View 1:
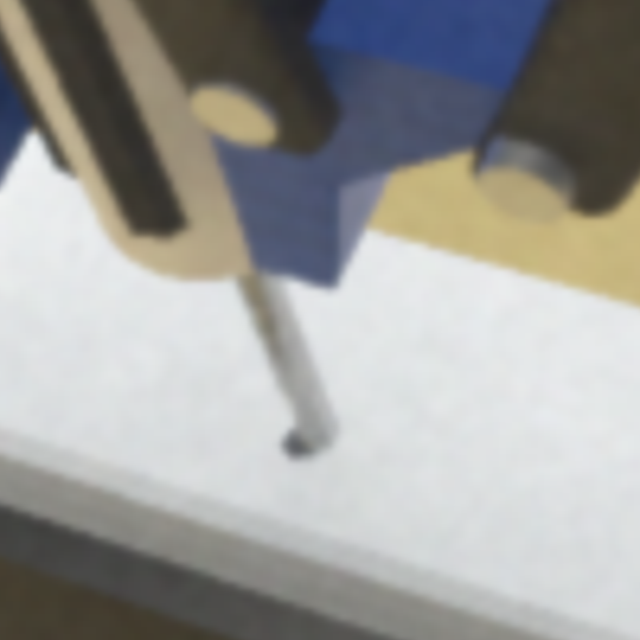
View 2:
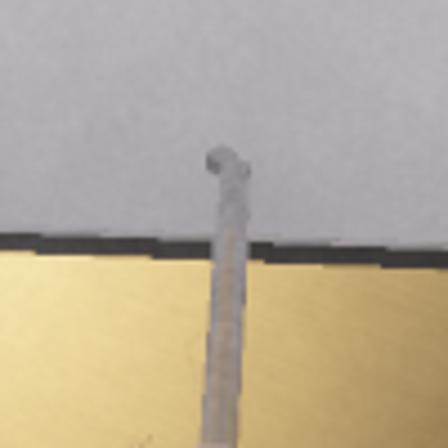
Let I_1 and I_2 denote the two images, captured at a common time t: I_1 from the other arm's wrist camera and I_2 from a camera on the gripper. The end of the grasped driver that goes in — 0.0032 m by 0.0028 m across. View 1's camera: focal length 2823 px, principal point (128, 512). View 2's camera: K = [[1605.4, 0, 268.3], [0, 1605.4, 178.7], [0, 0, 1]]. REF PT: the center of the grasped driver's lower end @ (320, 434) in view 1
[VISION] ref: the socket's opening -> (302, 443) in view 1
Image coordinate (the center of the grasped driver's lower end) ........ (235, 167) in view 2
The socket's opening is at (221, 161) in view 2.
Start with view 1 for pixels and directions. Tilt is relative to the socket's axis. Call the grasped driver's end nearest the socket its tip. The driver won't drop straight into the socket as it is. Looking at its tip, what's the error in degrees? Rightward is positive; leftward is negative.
+9°

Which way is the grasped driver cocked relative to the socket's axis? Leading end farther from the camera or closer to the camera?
Farther

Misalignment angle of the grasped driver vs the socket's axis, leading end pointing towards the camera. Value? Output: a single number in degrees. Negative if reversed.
-20
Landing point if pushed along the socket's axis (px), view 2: (236, 162)
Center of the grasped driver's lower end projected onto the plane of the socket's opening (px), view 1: (320, 449)
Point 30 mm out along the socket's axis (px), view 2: (203, 295)
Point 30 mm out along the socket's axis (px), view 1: (294, 132)
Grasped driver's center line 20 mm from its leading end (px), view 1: (272, 314)

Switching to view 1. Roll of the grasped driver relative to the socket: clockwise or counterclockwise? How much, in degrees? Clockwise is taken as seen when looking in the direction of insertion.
Hard to tell from this view: probably between 24 degrees clockwise and 10 degrees counterclockwise. I'd look again from closer, or from another side.

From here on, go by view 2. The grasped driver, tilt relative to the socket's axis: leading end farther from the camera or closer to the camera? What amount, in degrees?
21 degrees closer

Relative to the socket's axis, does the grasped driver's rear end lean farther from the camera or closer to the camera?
Farther
